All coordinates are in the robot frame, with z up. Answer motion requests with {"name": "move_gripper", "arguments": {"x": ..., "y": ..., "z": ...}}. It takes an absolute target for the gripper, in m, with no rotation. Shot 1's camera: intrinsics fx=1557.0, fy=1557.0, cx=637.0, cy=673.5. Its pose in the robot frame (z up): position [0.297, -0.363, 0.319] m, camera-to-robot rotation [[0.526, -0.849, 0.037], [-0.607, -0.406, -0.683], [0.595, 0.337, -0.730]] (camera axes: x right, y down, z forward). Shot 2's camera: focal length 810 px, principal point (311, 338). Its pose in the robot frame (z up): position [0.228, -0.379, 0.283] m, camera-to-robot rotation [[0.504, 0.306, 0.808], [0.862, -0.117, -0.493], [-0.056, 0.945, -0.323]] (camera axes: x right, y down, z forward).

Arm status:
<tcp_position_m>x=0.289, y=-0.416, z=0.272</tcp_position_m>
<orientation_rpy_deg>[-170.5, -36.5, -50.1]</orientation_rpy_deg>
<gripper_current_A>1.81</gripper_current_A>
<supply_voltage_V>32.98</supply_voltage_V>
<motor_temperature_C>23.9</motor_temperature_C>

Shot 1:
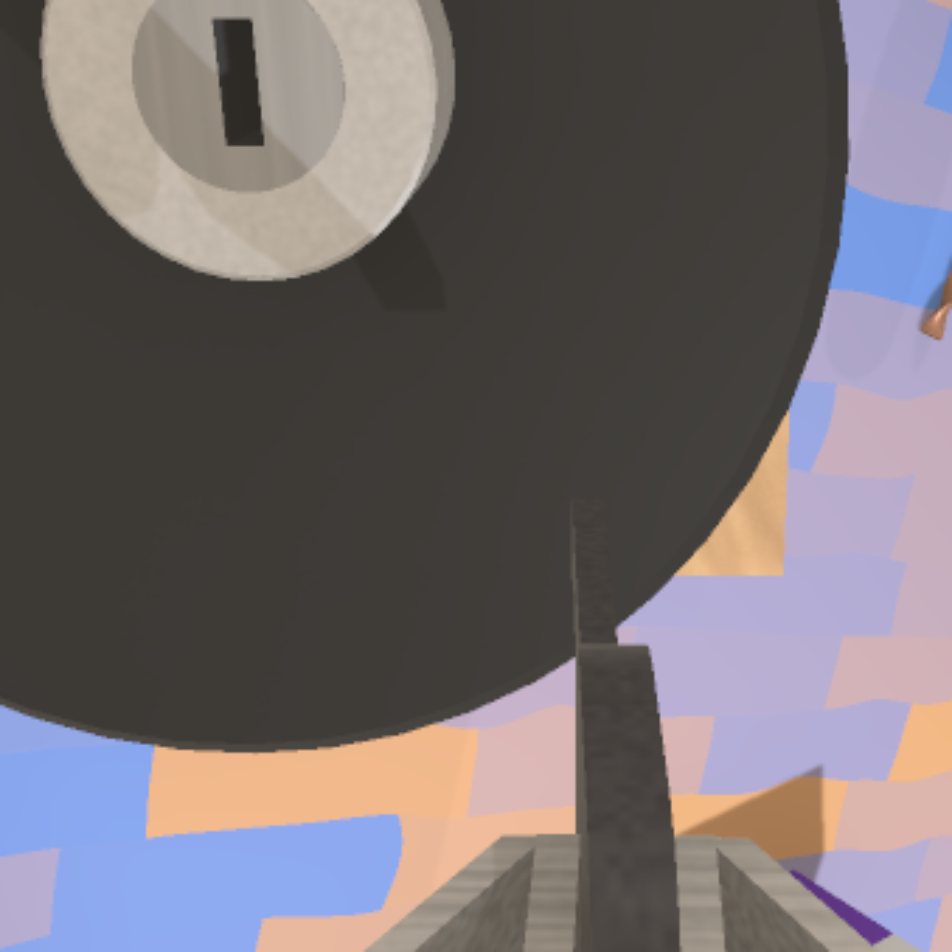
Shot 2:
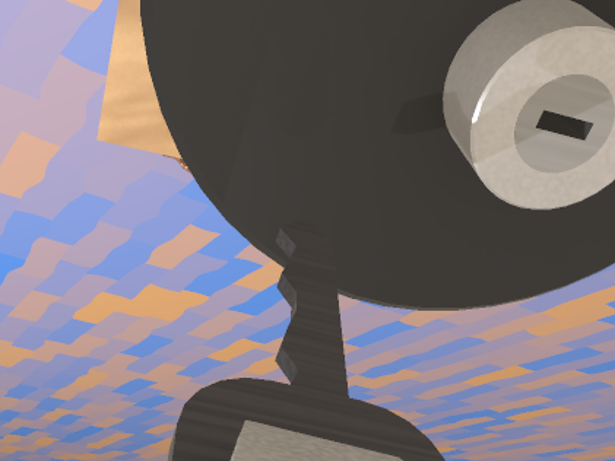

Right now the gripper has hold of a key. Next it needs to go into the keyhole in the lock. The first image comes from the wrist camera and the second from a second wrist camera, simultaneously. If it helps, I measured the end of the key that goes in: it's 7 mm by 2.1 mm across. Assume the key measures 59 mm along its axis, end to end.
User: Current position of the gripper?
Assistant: x=0.289, y=-0.416, z=0.272
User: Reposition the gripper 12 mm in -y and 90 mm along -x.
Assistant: {"name": "move_gripper", "arguments": {"x": 0.199, "y": -0.428, "z": 0.272}}
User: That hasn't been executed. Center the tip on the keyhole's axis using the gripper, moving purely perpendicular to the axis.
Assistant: {"name": "move_gripper", "arguments": {"x": 0.299, "y": -0.384, "z": 0.260}}
